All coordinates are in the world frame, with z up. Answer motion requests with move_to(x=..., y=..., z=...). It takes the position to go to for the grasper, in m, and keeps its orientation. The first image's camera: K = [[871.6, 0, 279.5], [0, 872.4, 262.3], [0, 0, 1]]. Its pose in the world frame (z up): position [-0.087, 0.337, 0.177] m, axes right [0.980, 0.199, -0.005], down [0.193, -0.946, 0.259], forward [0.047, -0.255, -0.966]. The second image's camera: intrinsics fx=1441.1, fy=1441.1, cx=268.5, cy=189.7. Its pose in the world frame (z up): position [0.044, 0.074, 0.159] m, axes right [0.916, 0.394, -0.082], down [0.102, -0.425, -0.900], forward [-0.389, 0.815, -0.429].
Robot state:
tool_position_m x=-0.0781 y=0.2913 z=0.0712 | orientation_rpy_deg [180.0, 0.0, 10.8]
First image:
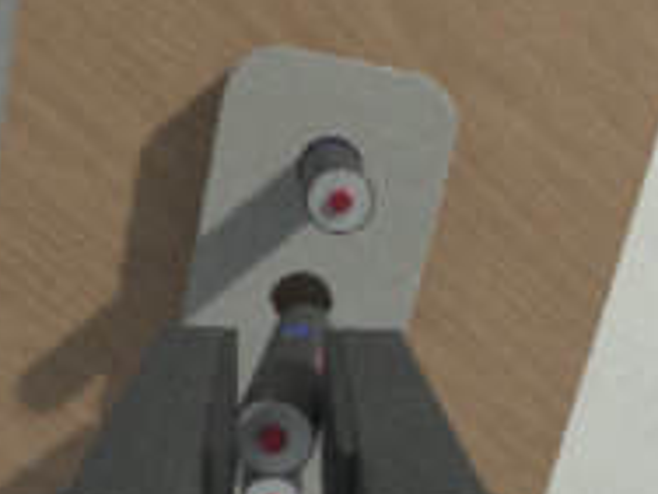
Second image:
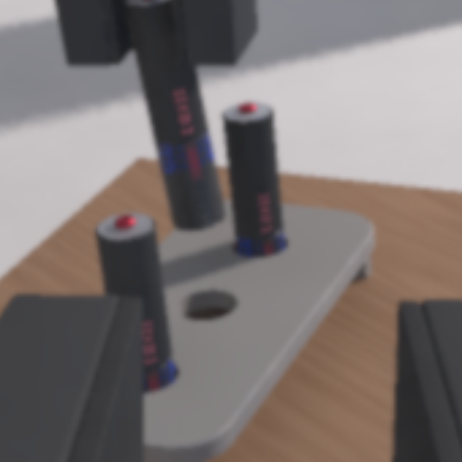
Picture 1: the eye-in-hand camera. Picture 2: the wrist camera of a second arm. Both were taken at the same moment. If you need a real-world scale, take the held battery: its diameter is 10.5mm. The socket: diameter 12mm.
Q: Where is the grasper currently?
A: x=-0.0781 y=0.2913 z=0.0712
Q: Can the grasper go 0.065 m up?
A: move_to(x=-0.0781, y=0.2913, z=0.1362)
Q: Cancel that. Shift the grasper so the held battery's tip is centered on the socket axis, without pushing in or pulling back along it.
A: move_to(x=-0.0784, y=0.2911, z=0.0712)
